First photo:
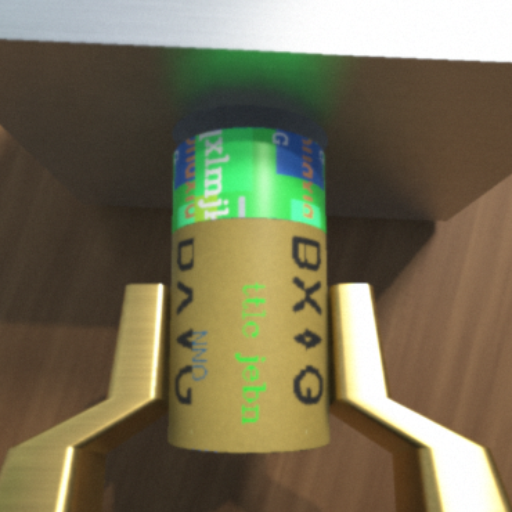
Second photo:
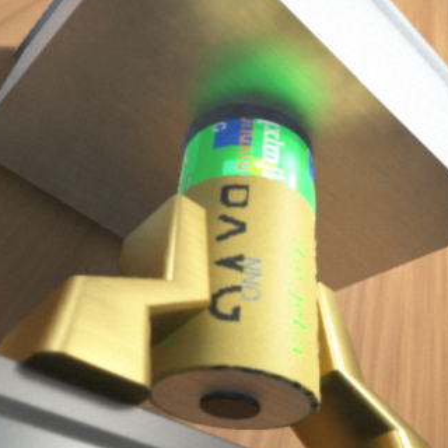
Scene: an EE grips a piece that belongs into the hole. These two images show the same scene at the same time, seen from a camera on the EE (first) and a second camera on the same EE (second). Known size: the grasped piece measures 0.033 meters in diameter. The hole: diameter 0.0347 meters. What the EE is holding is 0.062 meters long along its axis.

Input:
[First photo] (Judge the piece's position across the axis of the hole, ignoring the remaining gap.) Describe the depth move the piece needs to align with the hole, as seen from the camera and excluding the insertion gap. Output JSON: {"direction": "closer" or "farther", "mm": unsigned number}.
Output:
{"direction": "farther", "mm": 1.1}
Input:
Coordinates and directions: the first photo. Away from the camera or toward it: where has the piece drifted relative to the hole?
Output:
Toward it
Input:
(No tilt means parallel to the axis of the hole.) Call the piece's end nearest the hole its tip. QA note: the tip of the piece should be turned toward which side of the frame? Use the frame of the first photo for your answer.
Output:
Right
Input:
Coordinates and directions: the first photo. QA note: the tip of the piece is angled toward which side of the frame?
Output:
Left
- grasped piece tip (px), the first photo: (249, 158)
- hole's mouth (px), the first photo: (250, 141)
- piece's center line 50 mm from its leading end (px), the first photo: (249, 387)
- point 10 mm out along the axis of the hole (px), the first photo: (247, 184)
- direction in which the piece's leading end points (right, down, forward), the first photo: [0.00, -0.99, 0.14]
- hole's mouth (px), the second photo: (246, 156)
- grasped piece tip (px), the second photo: (247, 165)
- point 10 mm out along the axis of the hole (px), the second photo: (242, 183)
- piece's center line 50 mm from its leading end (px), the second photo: (234, 348)
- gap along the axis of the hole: 4.3 mm
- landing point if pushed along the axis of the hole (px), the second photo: (249, 154)
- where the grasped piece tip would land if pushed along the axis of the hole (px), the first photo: (250, 139)
